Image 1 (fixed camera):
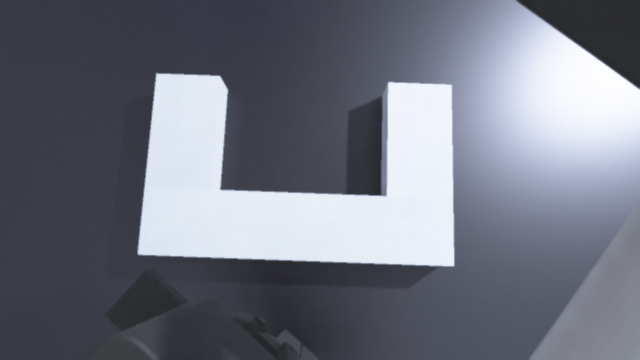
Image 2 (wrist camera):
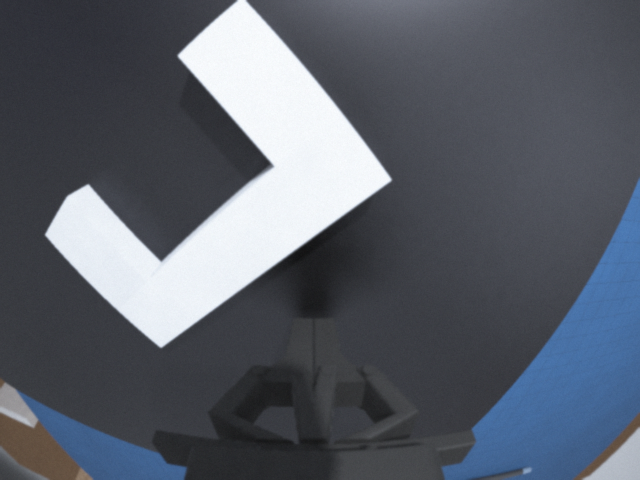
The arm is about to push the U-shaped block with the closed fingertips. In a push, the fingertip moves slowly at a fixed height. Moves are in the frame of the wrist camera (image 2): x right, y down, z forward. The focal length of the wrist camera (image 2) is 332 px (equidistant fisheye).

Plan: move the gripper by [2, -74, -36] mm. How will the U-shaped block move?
It slides, and turns counterclockwise by about 20° (seen from above).

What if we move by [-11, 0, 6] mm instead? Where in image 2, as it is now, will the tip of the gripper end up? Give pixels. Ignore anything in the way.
[290, 327]
